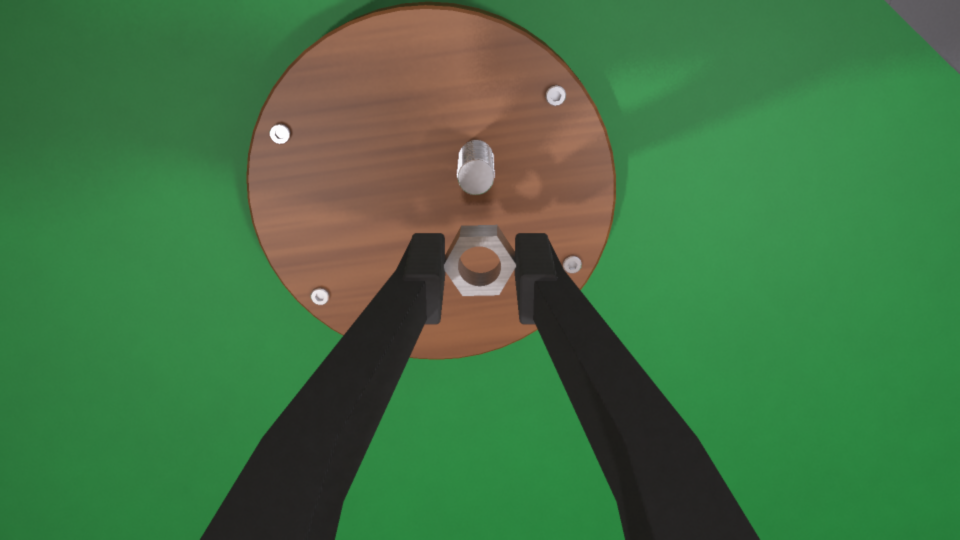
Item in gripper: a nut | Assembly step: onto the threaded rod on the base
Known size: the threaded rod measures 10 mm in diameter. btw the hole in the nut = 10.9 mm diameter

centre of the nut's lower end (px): (480, 253)
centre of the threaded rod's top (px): (475, 177)
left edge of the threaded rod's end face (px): (457, 177)
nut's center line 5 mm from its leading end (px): (479, 261)
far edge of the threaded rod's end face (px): (475, 195)
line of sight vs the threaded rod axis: 17 degrees
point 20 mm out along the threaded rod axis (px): (475, 201)
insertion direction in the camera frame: [0.00, -0.40, 0.92]
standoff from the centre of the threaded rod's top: 9.4 mm
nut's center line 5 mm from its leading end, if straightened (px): (480, 261)
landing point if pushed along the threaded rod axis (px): (480, 240)

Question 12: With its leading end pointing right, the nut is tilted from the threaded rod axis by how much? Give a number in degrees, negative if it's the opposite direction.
2

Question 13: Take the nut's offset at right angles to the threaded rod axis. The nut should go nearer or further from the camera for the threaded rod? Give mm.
Nearer, 17.7 mm.

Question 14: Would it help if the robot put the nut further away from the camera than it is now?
No
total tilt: 2 degrees
